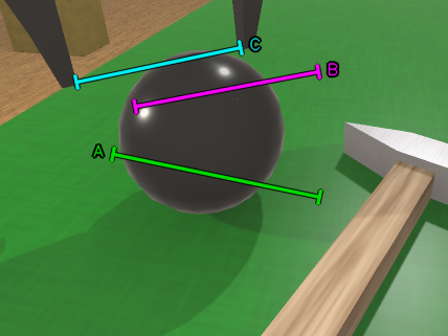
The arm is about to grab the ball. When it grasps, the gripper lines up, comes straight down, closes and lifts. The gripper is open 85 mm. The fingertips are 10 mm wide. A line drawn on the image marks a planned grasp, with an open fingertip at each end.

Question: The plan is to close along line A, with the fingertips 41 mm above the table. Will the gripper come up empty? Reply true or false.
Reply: true
